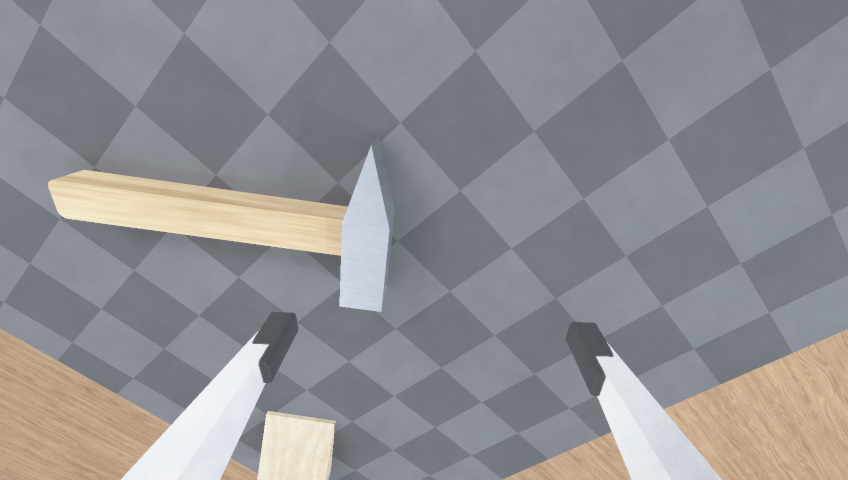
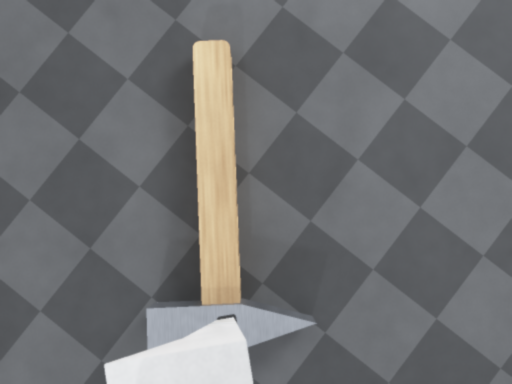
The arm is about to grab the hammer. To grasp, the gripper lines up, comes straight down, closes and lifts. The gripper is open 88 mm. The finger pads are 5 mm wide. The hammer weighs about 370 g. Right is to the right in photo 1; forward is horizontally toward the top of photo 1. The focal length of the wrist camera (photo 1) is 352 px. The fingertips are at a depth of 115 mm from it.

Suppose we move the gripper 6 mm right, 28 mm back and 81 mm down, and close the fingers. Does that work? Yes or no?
No
